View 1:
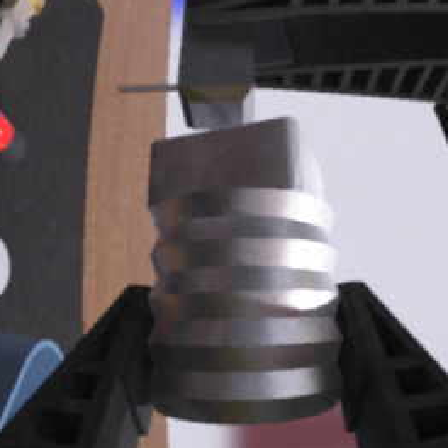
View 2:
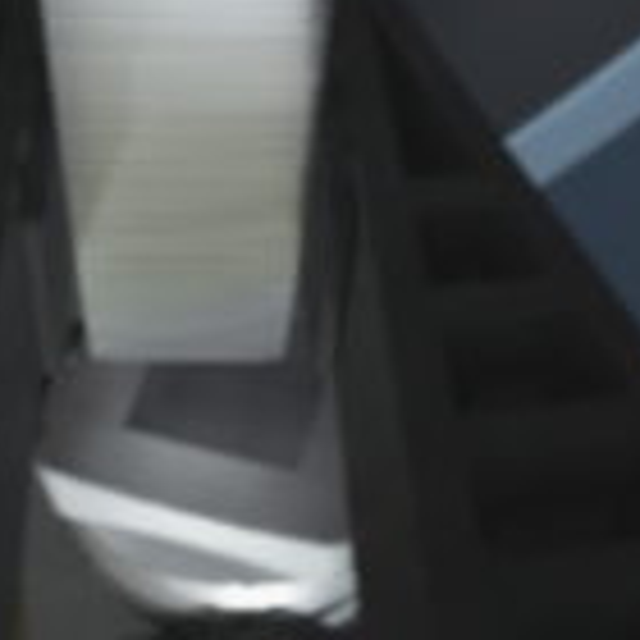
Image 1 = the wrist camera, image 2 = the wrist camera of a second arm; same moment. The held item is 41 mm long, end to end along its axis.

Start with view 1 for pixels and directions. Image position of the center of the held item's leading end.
x=242, y=158
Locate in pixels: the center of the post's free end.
x=217, y=116
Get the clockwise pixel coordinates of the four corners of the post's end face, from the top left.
x=189, y=102, x=243, y=101, x=243, y=129, x=194, y=130
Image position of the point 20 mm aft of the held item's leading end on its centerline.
x=245, y=273
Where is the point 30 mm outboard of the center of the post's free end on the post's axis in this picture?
x=216, y=291
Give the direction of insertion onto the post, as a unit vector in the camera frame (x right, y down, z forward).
[0.00, -0.86, 0.50]
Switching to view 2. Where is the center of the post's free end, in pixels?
x=187, y=295
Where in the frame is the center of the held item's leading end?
x=235, y=378
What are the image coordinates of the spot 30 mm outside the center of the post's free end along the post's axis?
x=187, y=435
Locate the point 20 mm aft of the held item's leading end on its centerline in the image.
x=237, y=462
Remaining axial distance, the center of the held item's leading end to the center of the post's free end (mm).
6.5 mm
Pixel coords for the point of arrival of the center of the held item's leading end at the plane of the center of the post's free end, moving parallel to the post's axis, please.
x=238, y=343
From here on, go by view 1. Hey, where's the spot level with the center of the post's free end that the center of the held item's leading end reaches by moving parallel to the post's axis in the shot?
x=241, y=126
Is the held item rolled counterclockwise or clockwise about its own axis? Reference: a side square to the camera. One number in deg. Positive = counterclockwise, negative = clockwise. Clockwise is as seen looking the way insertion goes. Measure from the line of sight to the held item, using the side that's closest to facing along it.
+18
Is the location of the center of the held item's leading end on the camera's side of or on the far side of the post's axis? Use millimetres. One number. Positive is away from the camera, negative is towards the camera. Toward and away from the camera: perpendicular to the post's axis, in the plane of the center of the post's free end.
+3.4
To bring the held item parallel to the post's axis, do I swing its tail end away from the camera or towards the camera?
Towards
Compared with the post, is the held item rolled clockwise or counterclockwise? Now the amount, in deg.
18 degrees counterclockwise
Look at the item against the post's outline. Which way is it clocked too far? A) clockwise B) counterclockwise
B
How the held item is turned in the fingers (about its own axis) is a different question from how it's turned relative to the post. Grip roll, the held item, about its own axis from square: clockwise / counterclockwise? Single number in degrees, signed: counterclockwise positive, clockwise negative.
+18
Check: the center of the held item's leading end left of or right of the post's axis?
Right
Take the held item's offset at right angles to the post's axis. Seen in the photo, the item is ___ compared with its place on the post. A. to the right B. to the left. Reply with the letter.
A
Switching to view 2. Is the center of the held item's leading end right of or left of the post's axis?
Right
